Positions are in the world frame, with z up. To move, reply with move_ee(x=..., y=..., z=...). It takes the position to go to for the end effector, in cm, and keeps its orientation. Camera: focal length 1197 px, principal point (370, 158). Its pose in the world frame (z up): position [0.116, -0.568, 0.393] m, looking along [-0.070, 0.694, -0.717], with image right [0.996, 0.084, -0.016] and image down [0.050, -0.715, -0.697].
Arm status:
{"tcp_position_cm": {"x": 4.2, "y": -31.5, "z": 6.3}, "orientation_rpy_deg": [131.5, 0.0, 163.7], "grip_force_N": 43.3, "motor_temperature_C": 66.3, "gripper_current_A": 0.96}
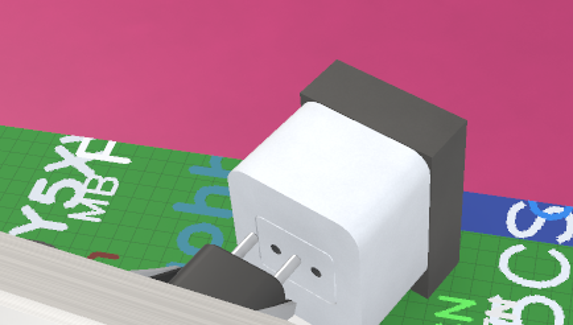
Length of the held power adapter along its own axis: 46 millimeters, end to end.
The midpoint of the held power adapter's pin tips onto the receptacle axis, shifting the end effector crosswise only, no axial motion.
move_ee(x=4.3, y=-31.5, z=4.7)
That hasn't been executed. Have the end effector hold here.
move_ee(x=4.2, y=-31.5, z=6.3)
